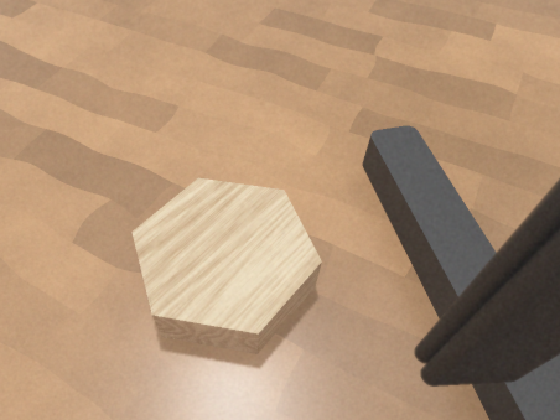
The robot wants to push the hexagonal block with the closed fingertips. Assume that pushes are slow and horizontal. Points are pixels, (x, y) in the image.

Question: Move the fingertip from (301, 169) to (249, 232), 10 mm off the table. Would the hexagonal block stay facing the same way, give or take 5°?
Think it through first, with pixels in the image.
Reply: In the image, it goes mostly down.
The center of mass is at (225, 259).
The push's line passes through the center of mass.
Pushing down, through the center of mass, slides it with almost no turn.
Answer: Yes
